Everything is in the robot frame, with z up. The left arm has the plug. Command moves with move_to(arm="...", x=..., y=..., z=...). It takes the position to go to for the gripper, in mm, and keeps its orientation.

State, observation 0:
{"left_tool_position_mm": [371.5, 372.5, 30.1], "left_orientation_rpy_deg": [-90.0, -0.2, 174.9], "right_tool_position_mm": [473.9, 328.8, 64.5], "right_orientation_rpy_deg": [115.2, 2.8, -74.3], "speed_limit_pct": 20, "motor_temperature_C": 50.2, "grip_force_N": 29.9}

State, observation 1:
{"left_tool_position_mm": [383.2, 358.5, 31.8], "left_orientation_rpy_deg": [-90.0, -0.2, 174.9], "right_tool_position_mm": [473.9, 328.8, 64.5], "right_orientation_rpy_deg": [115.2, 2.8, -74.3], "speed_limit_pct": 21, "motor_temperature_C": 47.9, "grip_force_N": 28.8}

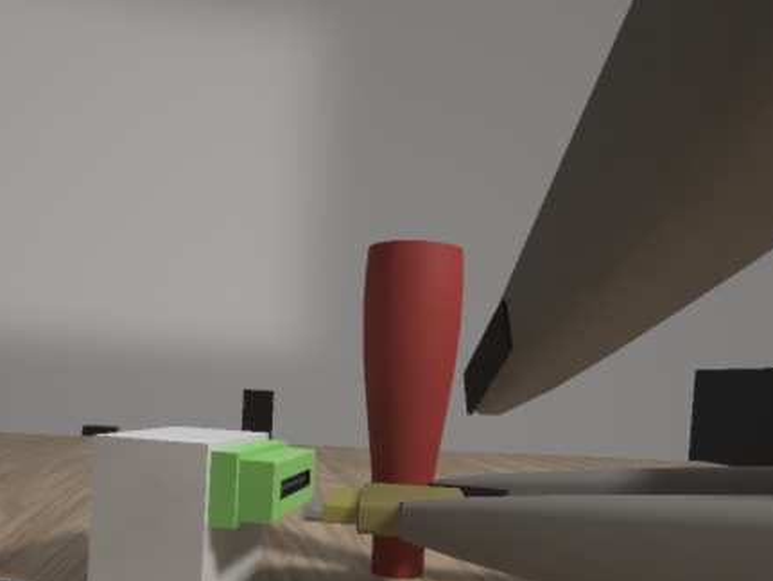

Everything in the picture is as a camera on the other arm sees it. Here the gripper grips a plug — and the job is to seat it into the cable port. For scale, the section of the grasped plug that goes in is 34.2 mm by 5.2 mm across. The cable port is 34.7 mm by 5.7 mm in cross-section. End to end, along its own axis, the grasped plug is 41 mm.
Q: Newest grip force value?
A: 28.8 N
